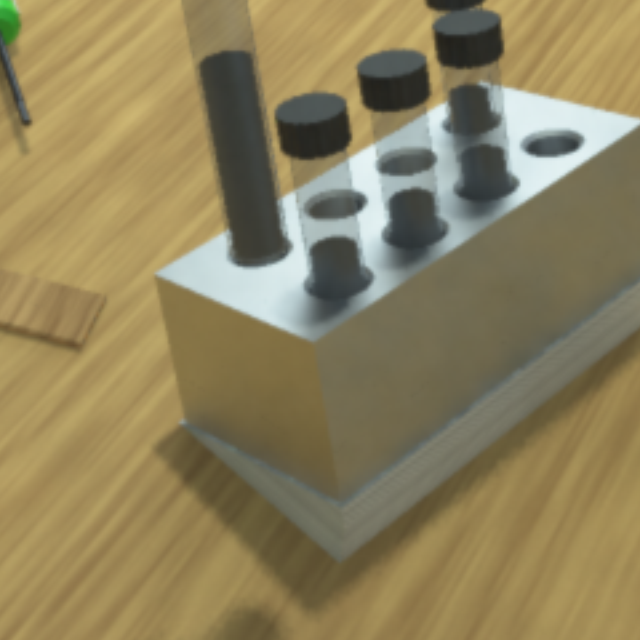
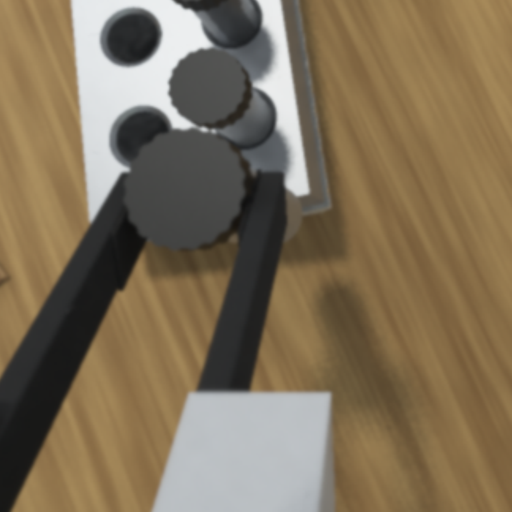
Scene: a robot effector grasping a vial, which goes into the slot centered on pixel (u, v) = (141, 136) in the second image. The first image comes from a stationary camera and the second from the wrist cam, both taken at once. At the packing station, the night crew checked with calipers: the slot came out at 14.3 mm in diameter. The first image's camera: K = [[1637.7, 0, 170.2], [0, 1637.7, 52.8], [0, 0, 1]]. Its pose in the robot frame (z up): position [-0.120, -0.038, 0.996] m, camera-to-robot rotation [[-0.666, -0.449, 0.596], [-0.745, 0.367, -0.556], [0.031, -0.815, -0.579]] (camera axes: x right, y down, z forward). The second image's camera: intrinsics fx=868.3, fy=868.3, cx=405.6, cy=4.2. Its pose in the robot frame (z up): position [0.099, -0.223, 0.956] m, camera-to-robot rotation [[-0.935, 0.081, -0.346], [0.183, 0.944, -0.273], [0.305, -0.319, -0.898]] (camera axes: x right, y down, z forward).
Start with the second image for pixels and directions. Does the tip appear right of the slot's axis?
yes
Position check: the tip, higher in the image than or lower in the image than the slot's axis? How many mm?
21 mm lower
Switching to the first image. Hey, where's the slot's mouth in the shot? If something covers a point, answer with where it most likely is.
(259, 250)
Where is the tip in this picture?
(259, 249)
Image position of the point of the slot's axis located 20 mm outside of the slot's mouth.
(246, 180)
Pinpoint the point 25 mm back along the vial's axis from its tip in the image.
(241, 148)
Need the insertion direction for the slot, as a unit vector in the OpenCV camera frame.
[0.18, 0.91, 0.36]
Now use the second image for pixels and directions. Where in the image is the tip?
(273, 215)
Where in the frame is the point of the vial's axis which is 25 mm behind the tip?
(255, 209)
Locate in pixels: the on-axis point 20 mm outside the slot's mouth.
(116, 126)
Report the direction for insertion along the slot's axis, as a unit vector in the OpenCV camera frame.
[0.00, 0.28, 0.96]
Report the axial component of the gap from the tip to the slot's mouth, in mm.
25
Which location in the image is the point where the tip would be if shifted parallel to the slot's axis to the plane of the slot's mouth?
(287, 219)
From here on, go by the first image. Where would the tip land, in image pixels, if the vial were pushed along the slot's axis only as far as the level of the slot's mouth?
(276, 344)
